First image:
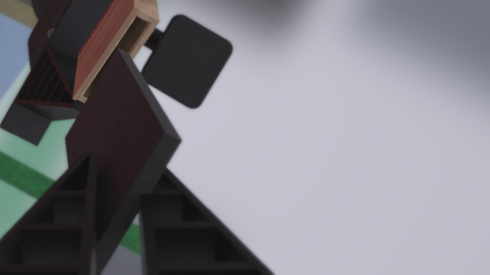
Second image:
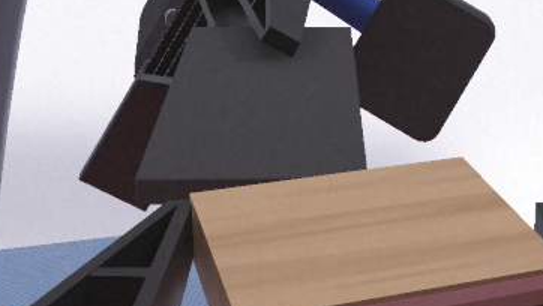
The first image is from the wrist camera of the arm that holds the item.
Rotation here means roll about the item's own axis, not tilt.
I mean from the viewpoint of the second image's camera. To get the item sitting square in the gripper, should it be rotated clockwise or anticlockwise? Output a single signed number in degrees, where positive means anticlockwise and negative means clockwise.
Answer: -31
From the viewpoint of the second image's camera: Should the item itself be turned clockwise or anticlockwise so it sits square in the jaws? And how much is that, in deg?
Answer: 31 degrees clockwise
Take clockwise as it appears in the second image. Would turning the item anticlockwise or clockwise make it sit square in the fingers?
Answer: clockwise
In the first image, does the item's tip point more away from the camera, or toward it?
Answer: away
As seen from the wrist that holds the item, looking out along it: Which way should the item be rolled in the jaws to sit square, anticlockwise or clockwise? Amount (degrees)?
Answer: 31 degrees anticlockwise
